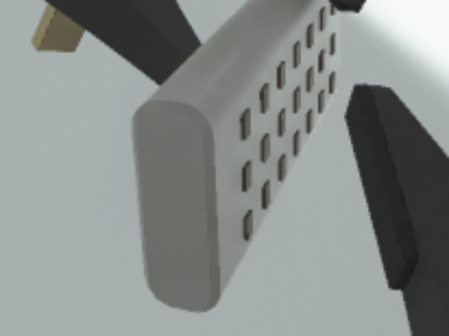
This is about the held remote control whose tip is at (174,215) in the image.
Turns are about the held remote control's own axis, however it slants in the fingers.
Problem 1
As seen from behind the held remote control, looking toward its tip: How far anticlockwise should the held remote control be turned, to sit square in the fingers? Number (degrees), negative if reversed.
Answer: 32
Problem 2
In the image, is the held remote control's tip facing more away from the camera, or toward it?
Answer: toward
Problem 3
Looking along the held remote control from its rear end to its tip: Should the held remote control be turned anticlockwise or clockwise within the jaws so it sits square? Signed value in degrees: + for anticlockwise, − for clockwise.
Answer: 32
